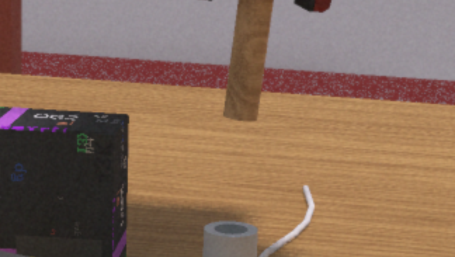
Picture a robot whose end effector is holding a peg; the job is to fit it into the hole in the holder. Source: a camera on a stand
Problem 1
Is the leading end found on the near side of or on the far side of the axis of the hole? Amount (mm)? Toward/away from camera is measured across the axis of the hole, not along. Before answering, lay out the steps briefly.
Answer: Leading end at [240, 117], hole at [231, 229]
Gap along the axis ≈ 33.3 mm
Pushed straight in, it lands at [235, 231]
Its miss has a component of 2.2 px to the near side
Scale that way ≈ 1.03 px/mm
Offset = 2.2 / 1.03 = 2.1 mm
Final answer: near side, 2.1 mm
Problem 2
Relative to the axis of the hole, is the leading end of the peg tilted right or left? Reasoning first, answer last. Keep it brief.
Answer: Leading end at [240, 117]
30 mm back along its center line: [254, 10]
If it were straight, that would be at [245, 9]
The difference has a component of 9.6 px right
At about 3.67 px/mm, that's 9.6 / 3.67 = 2.6 mm
Its top leans asin(2.6 / 30) = 5° that way, so its leading end points left
Final answer: left
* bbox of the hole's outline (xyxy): [213, 223, 248, 234]
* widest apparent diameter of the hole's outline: 34 px
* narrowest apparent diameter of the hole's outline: 10 px
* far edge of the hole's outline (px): [231, 224]
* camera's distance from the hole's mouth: 36.7 cm
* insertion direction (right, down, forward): [-0.05, 0.96, 0.27]
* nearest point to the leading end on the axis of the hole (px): [235, 115]
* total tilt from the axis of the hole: 5°
